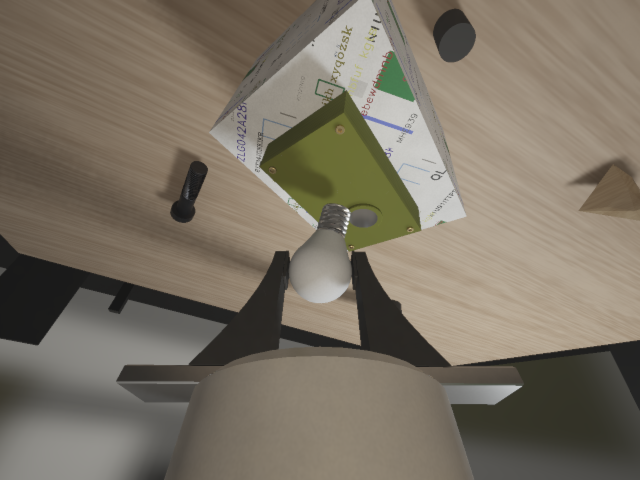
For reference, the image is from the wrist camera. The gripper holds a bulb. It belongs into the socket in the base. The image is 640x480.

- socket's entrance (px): (363, 218)
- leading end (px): (336, 210)
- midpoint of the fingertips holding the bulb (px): (320, 257)
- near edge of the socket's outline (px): (364, 208)
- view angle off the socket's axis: 49.1°
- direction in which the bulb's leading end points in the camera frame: [0.26, -0.90, 0.35]
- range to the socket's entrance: 16.9 cm
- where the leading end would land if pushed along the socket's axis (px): (337, 199)
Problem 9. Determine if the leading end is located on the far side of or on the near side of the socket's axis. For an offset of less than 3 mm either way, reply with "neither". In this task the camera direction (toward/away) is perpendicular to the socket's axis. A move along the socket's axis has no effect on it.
near side
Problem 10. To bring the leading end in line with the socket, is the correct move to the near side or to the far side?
far side
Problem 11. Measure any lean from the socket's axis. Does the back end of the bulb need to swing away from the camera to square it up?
No
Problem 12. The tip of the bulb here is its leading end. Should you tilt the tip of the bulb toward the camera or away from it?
away
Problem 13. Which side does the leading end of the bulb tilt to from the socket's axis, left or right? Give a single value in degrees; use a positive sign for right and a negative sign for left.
8.8
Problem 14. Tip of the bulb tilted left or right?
Right
